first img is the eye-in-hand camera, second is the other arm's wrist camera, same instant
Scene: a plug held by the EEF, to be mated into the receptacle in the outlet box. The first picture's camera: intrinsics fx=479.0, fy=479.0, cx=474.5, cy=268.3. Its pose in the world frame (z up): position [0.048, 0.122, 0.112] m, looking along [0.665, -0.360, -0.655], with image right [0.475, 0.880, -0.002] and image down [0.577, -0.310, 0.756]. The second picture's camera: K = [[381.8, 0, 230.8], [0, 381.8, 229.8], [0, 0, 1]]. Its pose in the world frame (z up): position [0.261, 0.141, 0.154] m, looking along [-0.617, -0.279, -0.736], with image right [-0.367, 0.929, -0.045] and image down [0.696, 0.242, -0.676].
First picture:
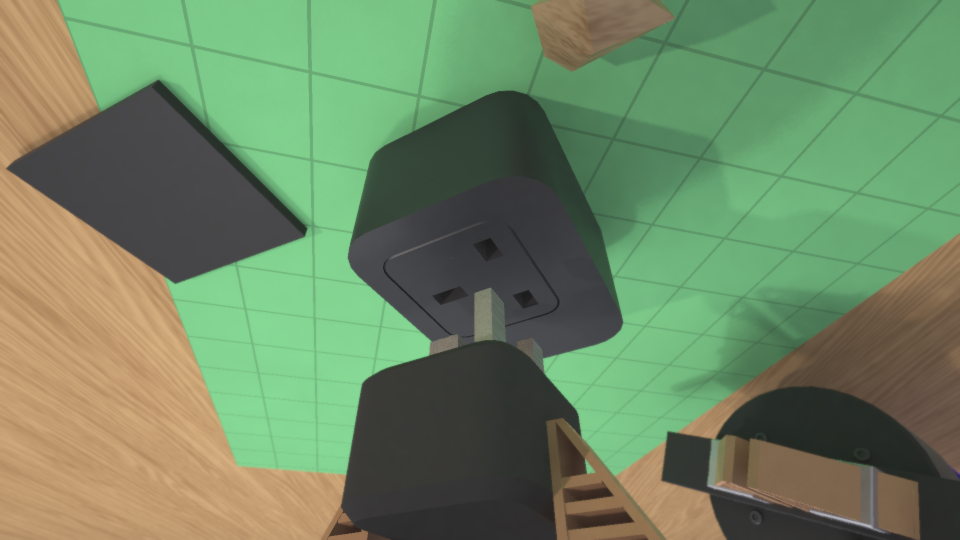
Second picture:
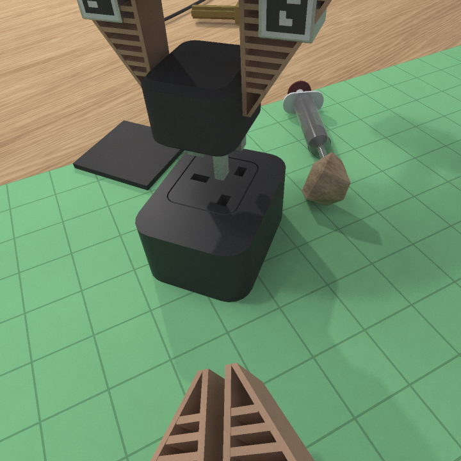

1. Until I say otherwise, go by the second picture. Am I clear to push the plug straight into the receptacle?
Yes. It's lined up and straight, so slide it straight in.

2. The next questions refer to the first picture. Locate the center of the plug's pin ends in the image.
(475, 332)

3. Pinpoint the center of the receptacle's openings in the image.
(475, 287)

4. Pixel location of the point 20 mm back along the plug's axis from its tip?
(474, 411)

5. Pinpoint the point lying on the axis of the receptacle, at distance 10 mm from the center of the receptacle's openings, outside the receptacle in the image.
(475, 319)

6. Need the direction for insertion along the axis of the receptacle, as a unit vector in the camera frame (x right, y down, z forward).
[0.00, -0.76, 0.65]

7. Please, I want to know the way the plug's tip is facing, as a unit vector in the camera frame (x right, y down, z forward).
[0.00, -0.76, 0.65]

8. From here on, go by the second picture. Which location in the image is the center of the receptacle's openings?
(214, 181)

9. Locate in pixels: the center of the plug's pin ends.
(212, 157)

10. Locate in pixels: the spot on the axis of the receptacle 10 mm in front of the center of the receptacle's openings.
(212, 164)

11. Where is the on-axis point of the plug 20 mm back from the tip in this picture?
(208, 118)

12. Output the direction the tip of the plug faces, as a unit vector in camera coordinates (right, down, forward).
[0.04, 0.68, 0.74]

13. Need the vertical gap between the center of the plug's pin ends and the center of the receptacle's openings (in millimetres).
14.0

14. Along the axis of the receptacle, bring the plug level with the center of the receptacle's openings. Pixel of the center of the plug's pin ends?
(214, 181)

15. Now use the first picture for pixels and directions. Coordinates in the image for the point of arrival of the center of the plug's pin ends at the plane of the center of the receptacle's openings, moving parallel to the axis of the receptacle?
(475, 286)
